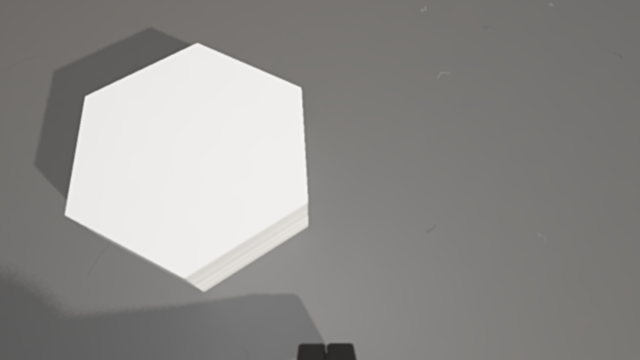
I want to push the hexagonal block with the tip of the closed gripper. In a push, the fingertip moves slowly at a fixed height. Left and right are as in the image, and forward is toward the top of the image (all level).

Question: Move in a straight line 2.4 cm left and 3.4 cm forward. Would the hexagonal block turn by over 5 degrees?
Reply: No

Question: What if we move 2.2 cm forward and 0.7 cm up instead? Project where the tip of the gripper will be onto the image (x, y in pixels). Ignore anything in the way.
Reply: [326, 257]

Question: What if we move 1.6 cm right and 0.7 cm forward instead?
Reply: [392, 326]
